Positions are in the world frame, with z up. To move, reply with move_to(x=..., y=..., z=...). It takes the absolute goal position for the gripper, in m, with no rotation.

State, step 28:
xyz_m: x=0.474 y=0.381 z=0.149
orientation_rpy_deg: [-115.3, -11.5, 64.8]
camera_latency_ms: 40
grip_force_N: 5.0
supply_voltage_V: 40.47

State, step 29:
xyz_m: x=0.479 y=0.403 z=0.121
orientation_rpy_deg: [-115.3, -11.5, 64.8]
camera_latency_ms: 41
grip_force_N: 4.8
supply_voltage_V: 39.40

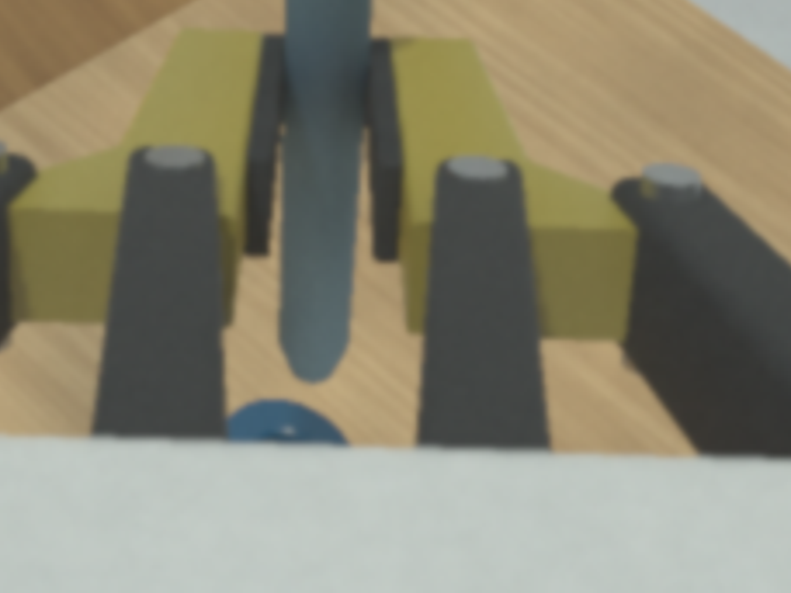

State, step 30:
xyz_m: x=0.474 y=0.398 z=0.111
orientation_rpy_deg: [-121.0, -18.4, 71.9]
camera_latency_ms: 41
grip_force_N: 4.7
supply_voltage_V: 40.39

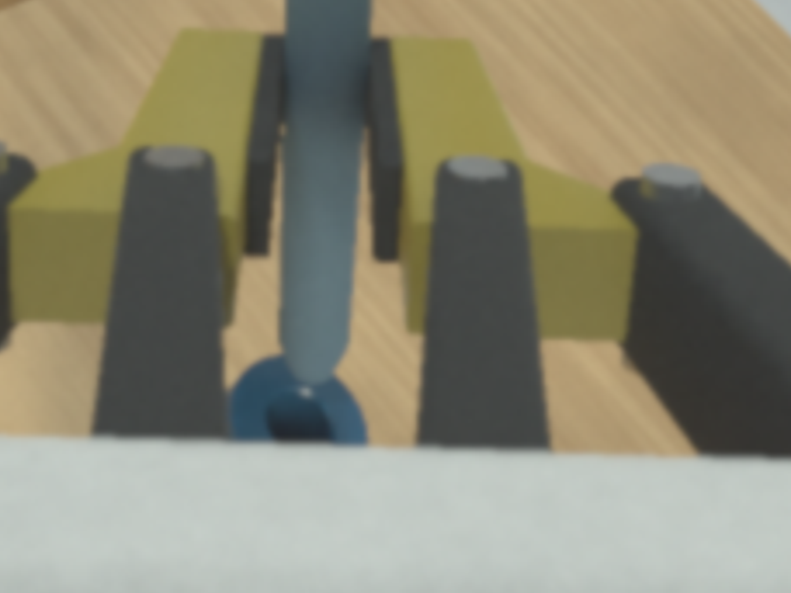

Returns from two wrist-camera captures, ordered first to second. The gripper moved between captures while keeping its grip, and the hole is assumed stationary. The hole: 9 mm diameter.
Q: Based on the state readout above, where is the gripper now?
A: x=0.474 y=0.398 z=0.111
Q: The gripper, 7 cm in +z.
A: move_to(x=0.474, y=0.398, z=0.181)
